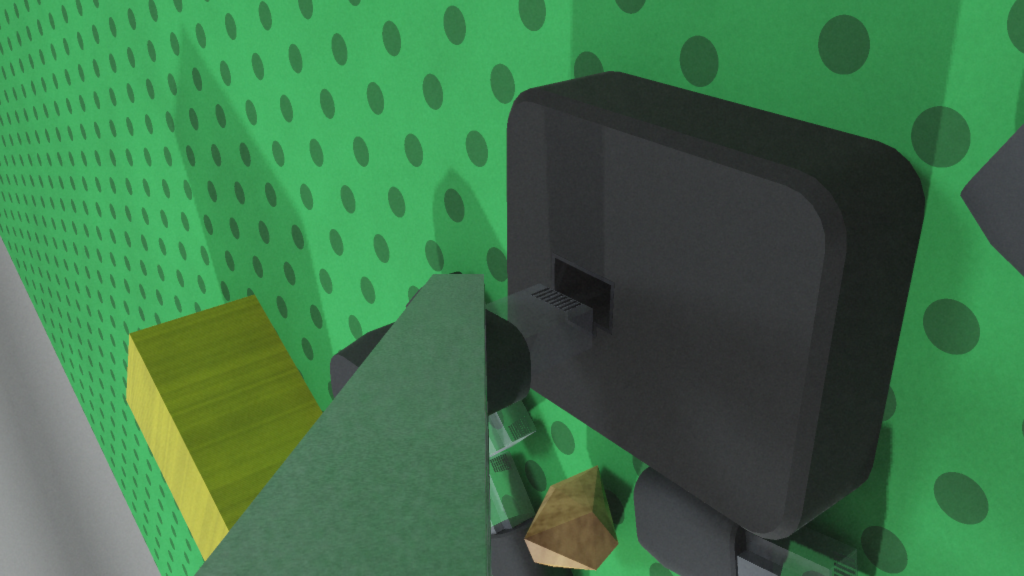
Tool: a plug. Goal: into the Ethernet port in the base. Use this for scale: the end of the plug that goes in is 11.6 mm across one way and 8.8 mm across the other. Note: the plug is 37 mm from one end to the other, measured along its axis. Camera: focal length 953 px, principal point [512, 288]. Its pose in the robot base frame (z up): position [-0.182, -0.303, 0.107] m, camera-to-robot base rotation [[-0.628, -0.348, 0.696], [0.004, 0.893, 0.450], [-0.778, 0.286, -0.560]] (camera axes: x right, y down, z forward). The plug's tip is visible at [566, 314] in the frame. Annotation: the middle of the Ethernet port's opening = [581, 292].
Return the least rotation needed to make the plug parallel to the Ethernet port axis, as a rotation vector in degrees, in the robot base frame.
[0, 2, 0]

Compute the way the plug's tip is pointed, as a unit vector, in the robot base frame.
[0.04, 0.00, -1.00]

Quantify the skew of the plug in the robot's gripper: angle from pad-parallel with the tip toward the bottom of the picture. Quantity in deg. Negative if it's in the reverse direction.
0

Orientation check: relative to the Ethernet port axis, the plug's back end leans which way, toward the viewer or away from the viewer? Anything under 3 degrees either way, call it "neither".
neither

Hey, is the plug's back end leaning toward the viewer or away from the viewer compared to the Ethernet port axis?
toward

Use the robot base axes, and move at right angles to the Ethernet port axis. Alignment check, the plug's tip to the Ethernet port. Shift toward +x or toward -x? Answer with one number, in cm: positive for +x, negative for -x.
-0.07

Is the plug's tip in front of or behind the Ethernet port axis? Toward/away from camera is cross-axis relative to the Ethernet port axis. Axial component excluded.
behind

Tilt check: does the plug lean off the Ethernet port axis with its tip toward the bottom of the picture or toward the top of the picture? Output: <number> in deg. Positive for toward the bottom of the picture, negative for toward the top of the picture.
-1

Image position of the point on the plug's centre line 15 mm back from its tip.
[491, 346]

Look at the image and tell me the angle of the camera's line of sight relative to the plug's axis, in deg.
52 degrees

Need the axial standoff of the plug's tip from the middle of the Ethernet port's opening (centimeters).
0.23 cm

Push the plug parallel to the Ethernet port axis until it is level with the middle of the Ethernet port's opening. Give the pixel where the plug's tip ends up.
[577, 309]

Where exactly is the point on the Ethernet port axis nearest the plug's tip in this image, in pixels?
[570, 297]

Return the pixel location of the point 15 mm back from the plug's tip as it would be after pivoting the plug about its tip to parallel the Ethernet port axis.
[488, 345]
